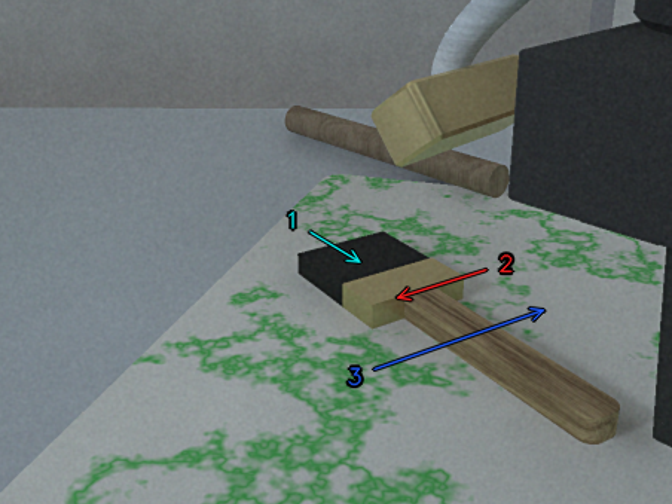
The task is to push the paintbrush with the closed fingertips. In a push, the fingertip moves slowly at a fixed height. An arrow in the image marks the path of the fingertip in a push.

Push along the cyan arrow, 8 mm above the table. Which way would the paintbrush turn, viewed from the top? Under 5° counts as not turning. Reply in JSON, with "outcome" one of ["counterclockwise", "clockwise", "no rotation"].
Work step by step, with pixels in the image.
The push goes from (310, 232) to (359, 261).
In the image, it goes mostly right.
The center of mass is at (419, 302).
The push's line passes through the center of mass.
Pushing right, through the center of mass, slides it with almost no turn.
Answer: {"outcome": "no rotation"}
